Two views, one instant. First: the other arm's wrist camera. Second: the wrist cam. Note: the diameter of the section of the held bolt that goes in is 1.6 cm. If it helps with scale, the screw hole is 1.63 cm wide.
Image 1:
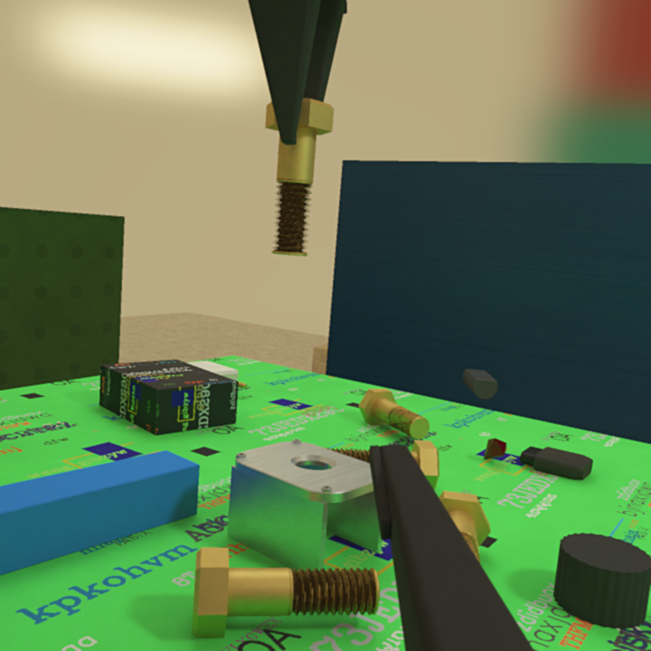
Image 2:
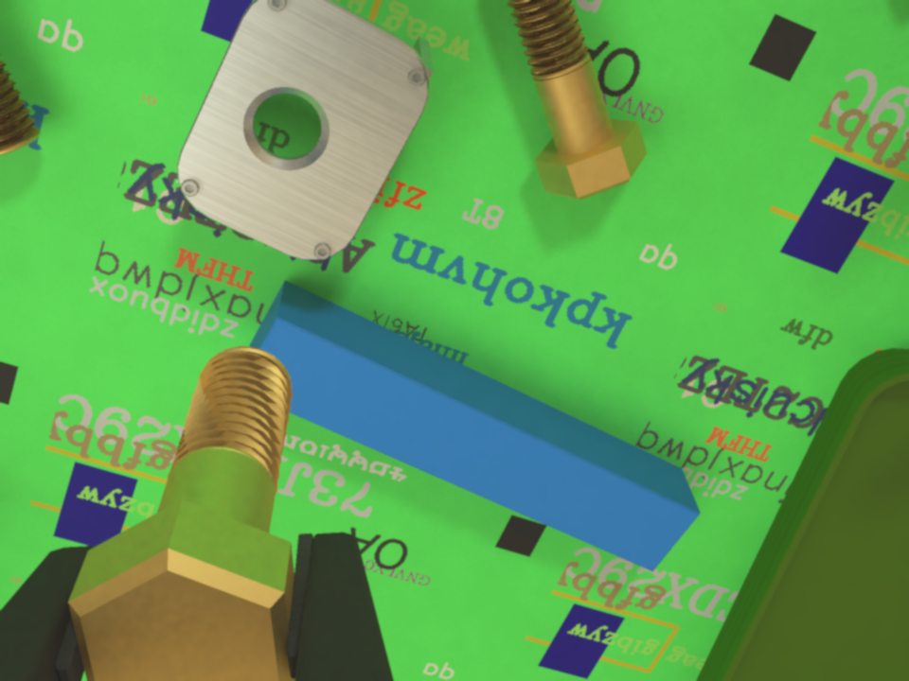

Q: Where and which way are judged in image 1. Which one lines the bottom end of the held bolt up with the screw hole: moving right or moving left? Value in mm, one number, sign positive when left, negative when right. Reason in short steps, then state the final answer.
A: Tip at [289, 254], screw hole at [313, 462]
Gap along the axis ≈ 89.3 mm
Pushed straight in, it lands at [275, 456]
Its miss has a component of 38.9 px left
Scale that way ≈ 2.27 px/mm
Offset = 38.9 / 2.27 = 17.1 mm
Answer: -17.1
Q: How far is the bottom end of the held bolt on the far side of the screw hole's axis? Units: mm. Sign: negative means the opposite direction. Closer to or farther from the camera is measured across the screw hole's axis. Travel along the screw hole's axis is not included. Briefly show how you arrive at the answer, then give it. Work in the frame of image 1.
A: Image 1: tip at [289, 254], screw hole at [313, 462]
Image 2: tip at [246, 384], screw hole at [286, 129]
Let g be the gap along the axis, d the offset away from image 1's camera, and s the offset to the right in image 1
s ≈ -17.1 mm
In image 1 it looks 85.8 mm out along the axis: 0.95 g + 0.32 d + 0.01 s = 85.8
In image 2 it looks 5.9 mm across the axis (right is positive): -0.84 d - 0.55 s = 5.9
Solving: g = 89.1 mm, d = 4.2 mm
Answer: +4.2
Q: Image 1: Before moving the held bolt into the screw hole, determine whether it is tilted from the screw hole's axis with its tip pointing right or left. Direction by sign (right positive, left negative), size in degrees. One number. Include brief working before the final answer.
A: Tip at [289, 254]
50 mm back along its center line: [298, 134]
If it were straight, that would be at [298, 134]
The difference has a component of 0.0 px right
At about 2.4 px/mm, that's 0.0 / 2.4 = 0.0 mm
Its tail end leans asin(0.0 / 50) = 0° that way
Answer: 0
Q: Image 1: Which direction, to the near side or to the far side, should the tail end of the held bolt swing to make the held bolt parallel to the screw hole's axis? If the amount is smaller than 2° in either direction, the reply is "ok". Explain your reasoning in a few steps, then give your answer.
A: If it were straight, the held bolt would be seen about 88° from end-on
It's seen about 88° from end-on
Its tail end leans 88 - 88 = 0°
Answer: ok
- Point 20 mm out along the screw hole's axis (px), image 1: [317, 417]
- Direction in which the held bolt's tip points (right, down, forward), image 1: [-0.08, 0.99, 0.13]
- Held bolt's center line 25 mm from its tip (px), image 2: [226, 469]
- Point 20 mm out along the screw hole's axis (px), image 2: [278, 156]
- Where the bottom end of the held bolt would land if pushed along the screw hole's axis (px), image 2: [290, 200]
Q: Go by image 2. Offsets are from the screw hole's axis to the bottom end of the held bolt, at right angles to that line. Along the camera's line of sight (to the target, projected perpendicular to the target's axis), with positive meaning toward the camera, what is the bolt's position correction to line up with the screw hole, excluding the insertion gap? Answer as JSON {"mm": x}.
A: {"mm": 16.8}
